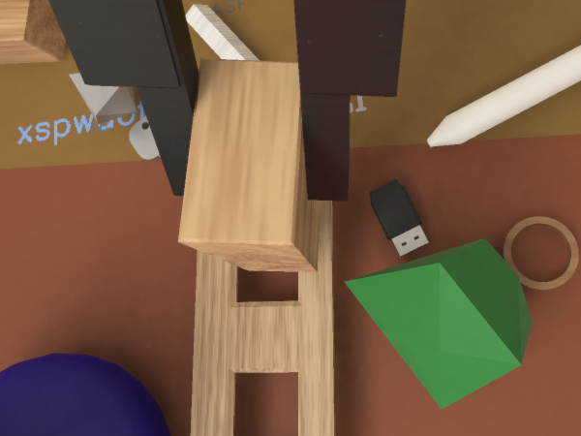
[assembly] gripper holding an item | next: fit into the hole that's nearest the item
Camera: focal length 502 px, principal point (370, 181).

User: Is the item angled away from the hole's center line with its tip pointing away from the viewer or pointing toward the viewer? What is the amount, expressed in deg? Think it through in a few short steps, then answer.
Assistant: Tip at (286, 212)
50 mm back along its center line: (265, 179)
If it were straight, that would be at (238, 191)
The difference has a component of 21.5 px toward the viewer
At about 3.18 px/mm, that's 21.5 / 3.18 = 6.8 mm
Its back end leans asin(6.8 / 50) = 8° that way, so its tip points away from the viewer
So: 8° away
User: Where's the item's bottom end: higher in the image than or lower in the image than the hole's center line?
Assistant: higher
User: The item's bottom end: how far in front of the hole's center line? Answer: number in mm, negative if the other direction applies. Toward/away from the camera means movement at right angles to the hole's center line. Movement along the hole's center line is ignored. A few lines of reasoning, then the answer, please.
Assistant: Tip at (286, 212), hole at (266, 245)
Gap along the axis ≈ 17.6 mm
Pushed straight in, it lands at (298, 217)
Its miss has a component of 22.4 px toward the viewer
Scale that way ≈ 2.25 px/mm
Offset = 22.4 / 2.25 = 10.0 mm
So: 10.0
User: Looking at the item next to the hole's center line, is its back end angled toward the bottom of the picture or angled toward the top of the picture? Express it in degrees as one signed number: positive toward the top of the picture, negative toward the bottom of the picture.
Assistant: 6
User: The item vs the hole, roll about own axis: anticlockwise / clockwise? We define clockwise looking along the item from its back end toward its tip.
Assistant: clockwise
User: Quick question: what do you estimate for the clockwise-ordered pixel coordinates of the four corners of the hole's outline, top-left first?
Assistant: (237, 192), (297, 189), (297, 301), (234, 302)
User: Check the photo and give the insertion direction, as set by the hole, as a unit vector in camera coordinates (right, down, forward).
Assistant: [0.13, 0.19, 0.97]
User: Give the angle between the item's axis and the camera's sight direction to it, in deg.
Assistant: 13
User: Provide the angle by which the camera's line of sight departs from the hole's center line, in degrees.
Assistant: 19
